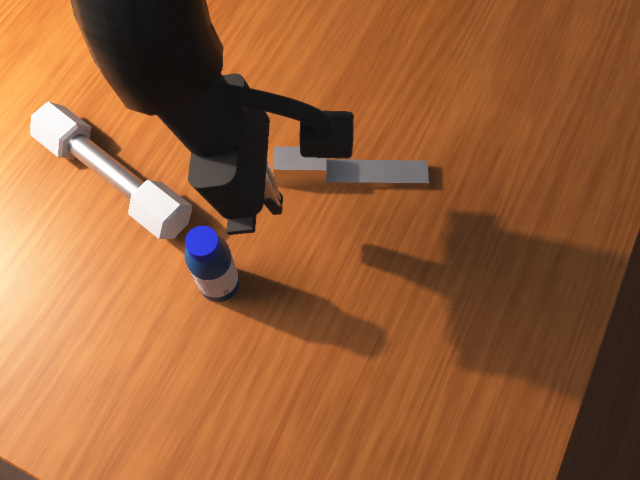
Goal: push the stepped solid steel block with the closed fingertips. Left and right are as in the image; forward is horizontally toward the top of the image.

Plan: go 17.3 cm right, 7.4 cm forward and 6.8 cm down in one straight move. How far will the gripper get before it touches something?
About 14.9 cm
